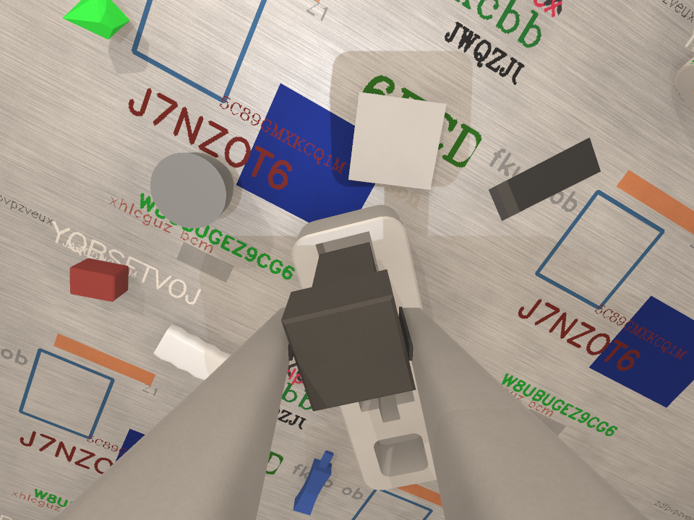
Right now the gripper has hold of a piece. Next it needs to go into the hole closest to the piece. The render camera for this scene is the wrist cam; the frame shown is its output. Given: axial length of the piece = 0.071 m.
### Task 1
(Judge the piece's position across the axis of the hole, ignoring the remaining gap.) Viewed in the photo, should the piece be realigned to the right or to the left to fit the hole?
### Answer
Left
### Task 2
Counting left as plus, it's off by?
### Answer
-0.8 mm
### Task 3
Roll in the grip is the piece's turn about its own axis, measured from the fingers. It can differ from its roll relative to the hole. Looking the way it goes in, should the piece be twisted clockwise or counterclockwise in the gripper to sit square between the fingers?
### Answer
It should be twisted clockwise in the gripper.
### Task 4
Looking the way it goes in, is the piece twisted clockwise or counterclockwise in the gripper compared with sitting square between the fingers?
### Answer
It's twisted counterclockwise in the gripper.
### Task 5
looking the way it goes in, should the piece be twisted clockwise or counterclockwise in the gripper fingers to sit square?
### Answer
clockwise
